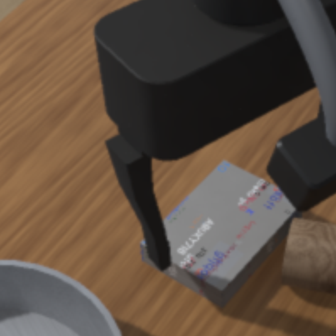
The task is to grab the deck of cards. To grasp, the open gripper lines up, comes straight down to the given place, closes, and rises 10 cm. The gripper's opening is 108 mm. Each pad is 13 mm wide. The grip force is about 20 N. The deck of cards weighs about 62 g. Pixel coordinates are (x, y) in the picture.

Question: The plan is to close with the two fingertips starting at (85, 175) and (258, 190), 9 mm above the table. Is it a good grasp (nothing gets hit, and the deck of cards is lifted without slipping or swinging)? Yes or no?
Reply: No
